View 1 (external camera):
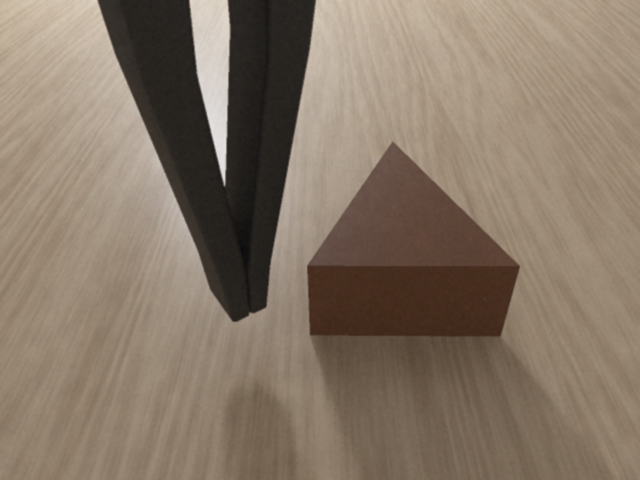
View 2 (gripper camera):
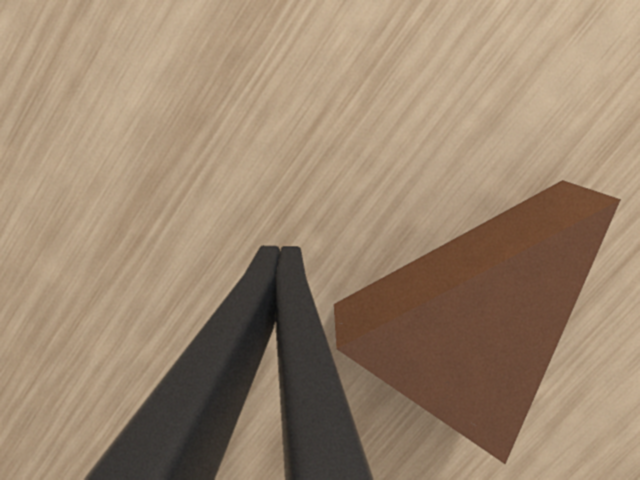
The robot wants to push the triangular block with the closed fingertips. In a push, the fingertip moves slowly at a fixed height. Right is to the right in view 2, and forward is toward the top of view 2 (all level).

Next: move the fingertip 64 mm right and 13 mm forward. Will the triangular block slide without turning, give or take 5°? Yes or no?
No
